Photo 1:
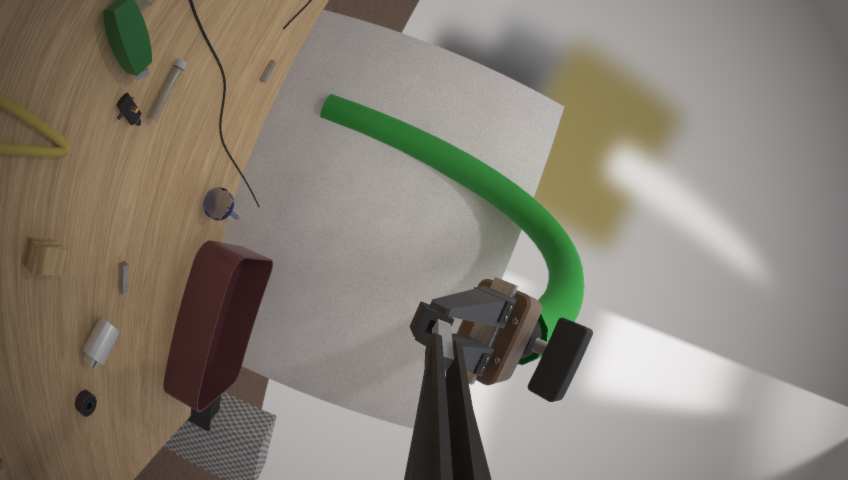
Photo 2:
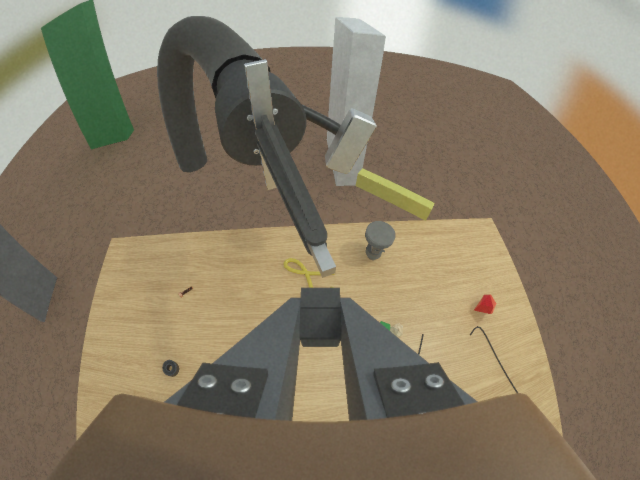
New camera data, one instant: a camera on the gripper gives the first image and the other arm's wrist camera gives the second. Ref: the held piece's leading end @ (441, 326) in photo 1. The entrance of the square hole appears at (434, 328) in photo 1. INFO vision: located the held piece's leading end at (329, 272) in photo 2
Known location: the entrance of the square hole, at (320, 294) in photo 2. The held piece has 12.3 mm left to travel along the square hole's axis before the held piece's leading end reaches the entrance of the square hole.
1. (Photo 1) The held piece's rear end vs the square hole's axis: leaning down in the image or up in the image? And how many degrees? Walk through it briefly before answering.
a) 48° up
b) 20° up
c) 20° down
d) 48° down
Leading end at (441, 326)
10 mm back along its center line: (441, 337)
If it were straight, that would be at (445, 331)
The difference has a component of 6.5 px down in the image
At about 1.9 px/mm, that's 6.5 / 1.9 = 3.4 mm
Its rear end leans asin(3.4 / 10) = 20° that way, so its leading end points up in the image
So: c

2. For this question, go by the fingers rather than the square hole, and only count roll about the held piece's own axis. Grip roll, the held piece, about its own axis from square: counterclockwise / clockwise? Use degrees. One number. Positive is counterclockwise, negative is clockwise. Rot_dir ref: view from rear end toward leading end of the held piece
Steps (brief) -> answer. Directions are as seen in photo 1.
Across its leading end, its midline runs from (434, 324) to (447, 328)
Square in the fingers, that would run from (434, 324) to (447, 328)
So it's rolled about 0°
So: 0

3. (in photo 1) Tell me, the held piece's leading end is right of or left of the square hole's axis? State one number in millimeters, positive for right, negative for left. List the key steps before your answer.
Leading end at (441, 326), square hole at (434, 328)
Gap along the axis ≈ 12.3 mm
Pushed straight in, it lands at (436, 321)
Its miss has a component of 2.7 px right
Scale that way ≈ 1.75 px/mm
Offset = 2.7 / 1.75 = 1.5 mm
So: +1.5

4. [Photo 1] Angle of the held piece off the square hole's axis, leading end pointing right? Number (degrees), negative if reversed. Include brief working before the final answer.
Leading end at (441, 326)
10 mm back along its center line: (441, 337)
If it were straight, that would be at (445, 331)
The difference has a component of 2.9 px left
At about 1.96 px/mm, that's 2.9 / 1.96 = 1.5 mm
Its rear end leans asin(1.5 / 10) = 9° that way, so its leading end points right
So: +9

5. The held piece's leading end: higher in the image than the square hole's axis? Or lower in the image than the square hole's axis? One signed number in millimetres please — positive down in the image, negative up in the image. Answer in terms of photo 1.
-4.2
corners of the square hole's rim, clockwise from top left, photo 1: (430, 319), (443, 324), (437, 337), (424, 332)
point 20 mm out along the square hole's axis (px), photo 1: (441, 338)
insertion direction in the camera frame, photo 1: [-0.14, 0.00, 0.99]
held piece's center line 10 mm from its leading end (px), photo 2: (321, 256)
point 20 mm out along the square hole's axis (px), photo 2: (320, 259)
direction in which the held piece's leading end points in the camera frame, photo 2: [0.37, 0.77, -0.52]
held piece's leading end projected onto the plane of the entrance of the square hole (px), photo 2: (329, 295)

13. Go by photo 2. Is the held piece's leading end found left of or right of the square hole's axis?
right

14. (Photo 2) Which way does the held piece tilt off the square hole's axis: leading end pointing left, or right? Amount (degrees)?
22° right

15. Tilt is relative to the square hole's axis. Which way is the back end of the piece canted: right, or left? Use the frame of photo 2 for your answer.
It's canted left.
